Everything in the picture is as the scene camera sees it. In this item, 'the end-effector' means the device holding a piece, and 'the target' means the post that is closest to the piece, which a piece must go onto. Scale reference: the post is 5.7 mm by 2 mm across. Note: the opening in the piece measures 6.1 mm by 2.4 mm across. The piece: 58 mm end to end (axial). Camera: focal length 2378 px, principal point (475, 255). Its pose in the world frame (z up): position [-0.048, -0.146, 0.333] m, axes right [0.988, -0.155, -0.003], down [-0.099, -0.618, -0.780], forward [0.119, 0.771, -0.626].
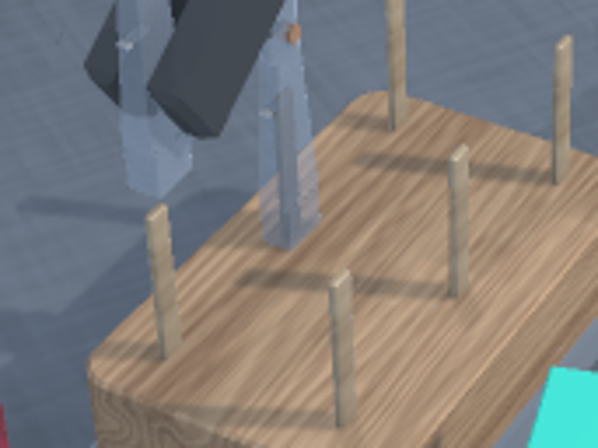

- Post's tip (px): (155, 209)
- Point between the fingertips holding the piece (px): (147, 110)
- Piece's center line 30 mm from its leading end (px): (147, 44)
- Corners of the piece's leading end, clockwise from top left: (127, 188), (161, 157), (194, 168), (160, 200)
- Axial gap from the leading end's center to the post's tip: 3.1 mm
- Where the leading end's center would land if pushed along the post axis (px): (162, 192)
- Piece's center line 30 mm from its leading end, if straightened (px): (146, 42)
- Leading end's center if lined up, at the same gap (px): (153, 196)
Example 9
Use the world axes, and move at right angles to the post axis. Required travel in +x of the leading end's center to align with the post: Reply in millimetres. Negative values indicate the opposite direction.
-1.5
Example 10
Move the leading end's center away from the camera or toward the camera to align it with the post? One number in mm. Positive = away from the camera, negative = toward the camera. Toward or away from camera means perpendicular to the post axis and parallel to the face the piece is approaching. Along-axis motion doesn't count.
-5.1
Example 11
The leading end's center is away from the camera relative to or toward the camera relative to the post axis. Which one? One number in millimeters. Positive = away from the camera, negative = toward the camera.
5.1
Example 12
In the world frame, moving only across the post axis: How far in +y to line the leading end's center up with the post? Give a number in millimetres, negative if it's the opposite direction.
-5.2
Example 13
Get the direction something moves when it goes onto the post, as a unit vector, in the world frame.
[0.00, 0.00, -1.00]
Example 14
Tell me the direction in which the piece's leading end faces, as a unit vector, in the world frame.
[0.00, 0.02, -1.00]
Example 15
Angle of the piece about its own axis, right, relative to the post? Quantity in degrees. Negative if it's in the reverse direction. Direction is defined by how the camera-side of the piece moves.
0
